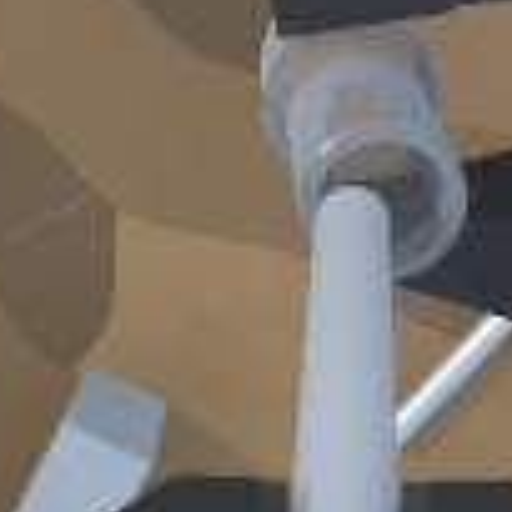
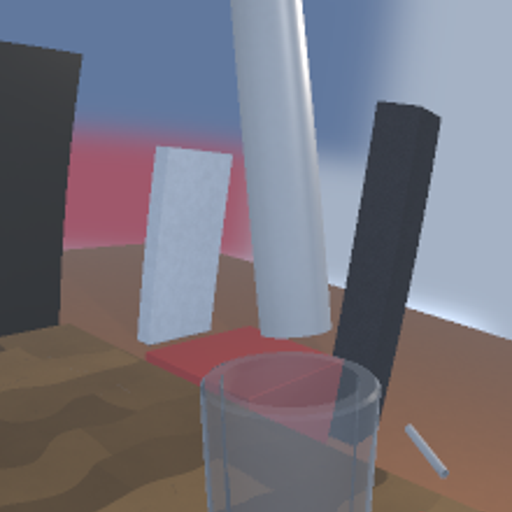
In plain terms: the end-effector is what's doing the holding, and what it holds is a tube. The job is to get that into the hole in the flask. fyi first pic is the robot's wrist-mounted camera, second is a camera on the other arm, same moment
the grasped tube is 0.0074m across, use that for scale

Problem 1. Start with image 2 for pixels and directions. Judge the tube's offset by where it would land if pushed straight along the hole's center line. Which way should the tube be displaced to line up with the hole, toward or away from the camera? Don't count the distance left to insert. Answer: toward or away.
toward

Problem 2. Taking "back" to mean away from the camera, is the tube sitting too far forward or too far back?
too far back

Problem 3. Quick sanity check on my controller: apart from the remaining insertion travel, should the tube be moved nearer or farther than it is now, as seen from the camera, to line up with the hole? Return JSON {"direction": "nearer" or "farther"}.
{"direction": "nearer"}

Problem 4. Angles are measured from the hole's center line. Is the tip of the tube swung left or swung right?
It's swung right.

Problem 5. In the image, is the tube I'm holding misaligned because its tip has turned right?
Yes

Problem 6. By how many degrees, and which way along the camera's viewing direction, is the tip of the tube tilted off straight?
6° toward the camera
